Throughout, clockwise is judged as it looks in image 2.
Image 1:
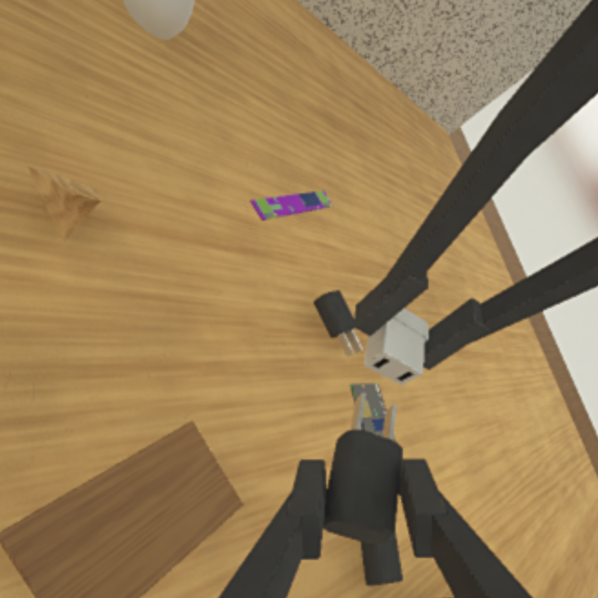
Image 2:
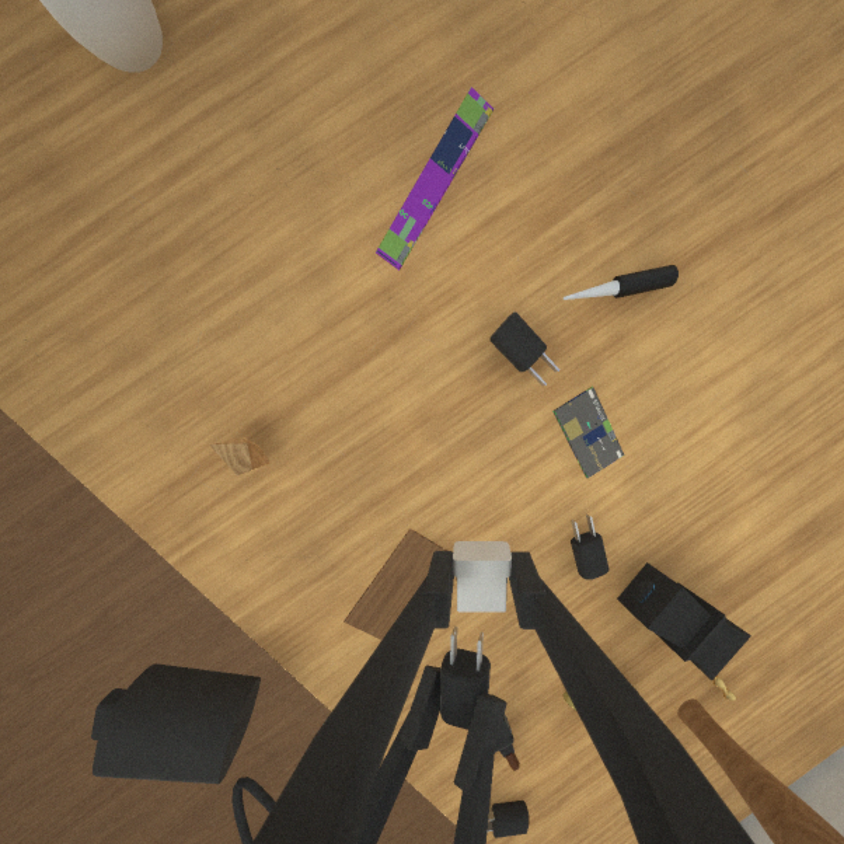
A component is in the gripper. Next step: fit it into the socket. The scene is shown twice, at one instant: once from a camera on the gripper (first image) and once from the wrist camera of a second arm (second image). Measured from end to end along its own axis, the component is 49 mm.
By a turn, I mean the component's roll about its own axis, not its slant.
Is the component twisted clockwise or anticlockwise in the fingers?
Anticlockwise
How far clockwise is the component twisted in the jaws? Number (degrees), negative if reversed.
-22.9
